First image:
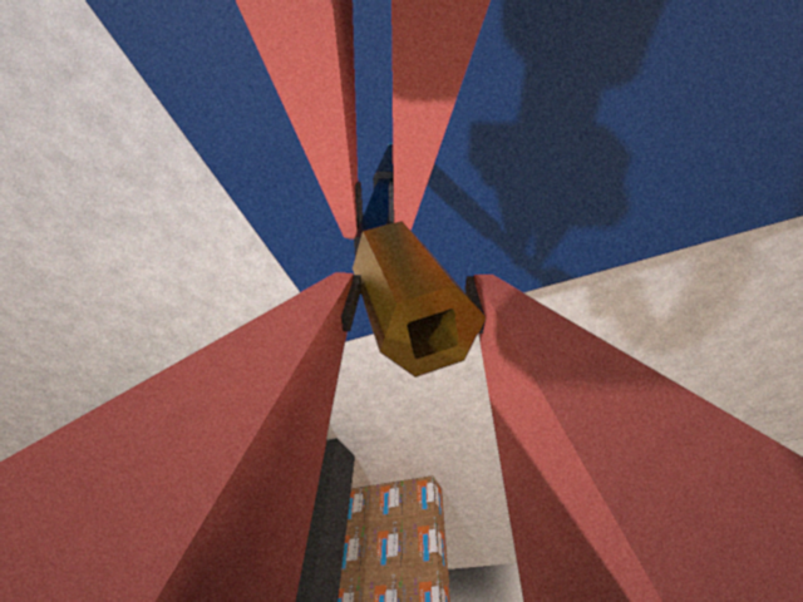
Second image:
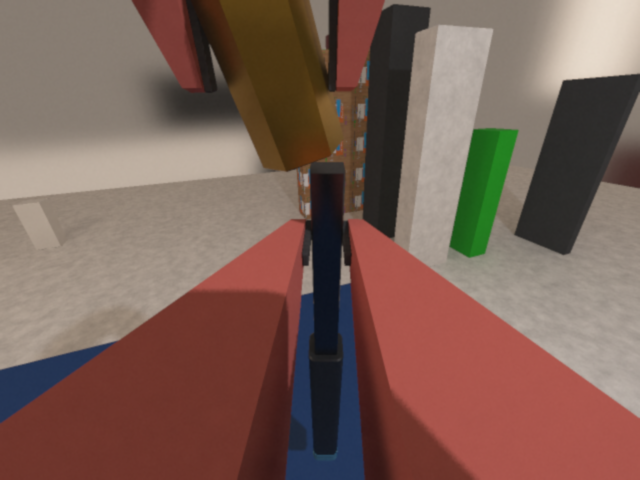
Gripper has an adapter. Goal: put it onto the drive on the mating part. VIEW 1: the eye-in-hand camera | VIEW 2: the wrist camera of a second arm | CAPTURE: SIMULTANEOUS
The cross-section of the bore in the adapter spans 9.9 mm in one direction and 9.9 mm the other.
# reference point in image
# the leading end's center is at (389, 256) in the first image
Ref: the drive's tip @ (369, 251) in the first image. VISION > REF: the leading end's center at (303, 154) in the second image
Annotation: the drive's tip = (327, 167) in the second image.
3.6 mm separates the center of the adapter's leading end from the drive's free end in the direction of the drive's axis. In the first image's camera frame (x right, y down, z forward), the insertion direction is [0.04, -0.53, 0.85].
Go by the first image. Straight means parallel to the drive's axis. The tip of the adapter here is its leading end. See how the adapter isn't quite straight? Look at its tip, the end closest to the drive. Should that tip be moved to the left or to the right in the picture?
Right
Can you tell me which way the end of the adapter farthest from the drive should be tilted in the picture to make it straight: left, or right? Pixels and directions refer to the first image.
Left
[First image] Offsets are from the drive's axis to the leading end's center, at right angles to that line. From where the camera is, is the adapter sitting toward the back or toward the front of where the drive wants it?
front
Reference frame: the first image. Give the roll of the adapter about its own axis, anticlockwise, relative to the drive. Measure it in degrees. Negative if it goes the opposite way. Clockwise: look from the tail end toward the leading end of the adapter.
11
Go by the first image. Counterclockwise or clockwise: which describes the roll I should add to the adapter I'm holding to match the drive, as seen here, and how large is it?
Clockwise, 11°.
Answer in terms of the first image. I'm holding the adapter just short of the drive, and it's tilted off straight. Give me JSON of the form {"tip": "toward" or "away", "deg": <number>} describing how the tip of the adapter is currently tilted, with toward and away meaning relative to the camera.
{"tip": "away", "deg": 5}
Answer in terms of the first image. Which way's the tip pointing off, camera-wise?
Away from the camera.
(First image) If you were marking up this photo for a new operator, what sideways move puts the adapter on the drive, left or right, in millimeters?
Left, 6.1 mm
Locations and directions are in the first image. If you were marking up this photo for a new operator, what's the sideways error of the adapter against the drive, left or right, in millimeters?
Right, 6.1 mm
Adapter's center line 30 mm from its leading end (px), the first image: (419, 309)
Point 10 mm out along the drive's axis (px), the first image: (365, 266)
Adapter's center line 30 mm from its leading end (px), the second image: (256, 15)
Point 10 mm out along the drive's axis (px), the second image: (327, 128)
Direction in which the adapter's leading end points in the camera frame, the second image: [0.29, 0.79, 0.54]
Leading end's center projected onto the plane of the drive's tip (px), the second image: (304, 167)
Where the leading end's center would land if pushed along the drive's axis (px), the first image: (390, 251)
